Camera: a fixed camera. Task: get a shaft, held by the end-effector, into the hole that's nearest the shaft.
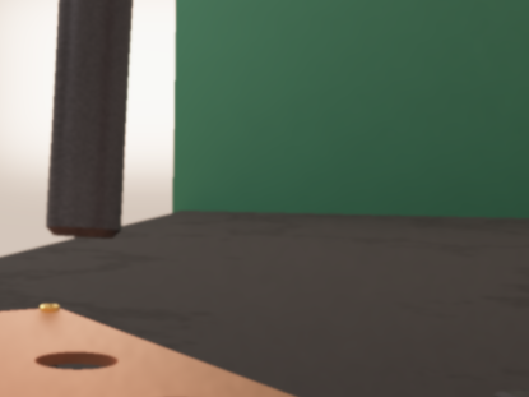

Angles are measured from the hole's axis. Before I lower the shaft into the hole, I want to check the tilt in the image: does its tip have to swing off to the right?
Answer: Yes

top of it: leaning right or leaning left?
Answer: right

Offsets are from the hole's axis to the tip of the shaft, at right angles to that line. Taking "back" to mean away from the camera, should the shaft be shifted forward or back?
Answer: back

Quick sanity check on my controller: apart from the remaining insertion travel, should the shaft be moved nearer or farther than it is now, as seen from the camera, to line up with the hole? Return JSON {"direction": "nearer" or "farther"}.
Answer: {"direction": "farther"}

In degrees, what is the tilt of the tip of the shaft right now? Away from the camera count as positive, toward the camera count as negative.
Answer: -7°

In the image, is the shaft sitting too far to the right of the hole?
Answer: Yes

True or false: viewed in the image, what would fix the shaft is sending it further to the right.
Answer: False

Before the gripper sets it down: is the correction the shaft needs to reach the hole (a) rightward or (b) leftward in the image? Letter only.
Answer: b
